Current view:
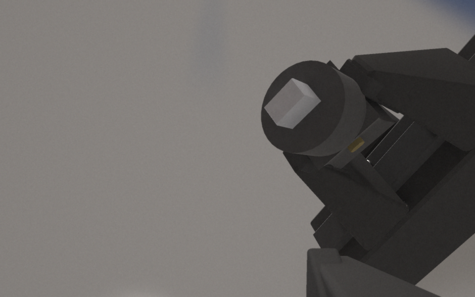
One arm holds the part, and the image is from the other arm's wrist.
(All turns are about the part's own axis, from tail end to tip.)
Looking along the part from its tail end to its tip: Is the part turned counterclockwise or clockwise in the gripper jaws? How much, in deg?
counterclockwise, 8°
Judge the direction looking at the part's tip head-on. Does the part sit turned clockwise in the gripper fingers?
yes
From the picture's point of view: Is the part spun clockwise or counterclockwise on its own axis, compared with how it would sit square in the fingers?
clockwise
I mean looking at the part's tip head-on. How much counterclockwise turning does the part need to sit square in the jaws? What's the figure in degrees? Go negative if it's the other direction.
8
